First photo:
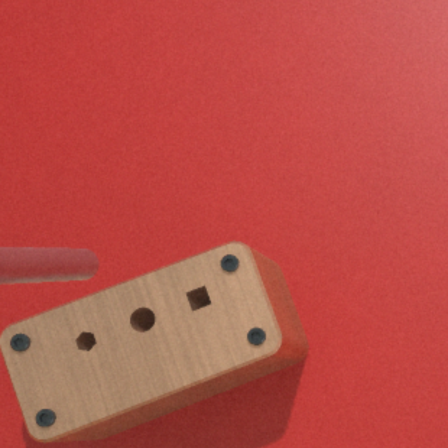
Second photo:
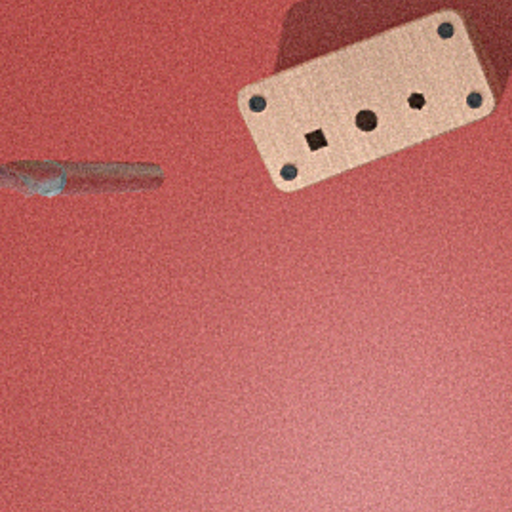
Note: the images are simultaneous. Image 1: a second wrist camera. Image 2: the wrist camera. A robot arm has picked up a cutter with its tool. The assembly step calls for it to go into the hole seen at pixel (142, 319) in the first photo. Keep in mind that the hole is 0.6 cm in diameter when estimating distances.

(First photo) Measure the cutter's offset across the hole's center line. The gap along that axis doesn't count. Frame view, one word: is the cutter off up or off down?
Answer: up
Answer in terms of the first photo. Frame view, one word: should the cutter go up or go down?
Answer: down
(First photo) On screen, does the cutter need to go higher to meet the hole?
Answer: No
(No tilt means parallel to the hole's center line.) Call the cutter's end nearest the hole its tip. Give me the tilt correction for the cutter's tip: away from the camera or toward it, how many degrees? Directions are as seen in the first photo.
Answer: Toward the camera, 3°
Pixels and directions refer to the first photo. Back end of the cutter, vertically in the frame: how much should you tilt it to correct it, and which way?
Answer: 9°, up
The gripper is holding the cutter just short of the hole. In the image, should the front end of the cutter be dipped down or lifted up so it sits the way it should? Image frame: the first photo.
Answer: down
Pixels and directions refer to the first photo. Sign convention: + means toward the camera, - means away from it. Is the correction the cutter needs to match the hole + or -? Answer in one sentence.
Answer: The correction is -.
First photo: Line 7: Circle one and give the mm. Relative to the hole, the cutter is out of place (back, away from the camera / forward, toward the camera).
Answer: Forward, toward the camera, 20.0 mm
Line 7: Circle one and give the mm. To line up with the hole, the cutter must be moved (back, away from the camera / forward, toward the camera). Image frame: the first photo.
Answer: Back, away from the camera, 20.0 mm
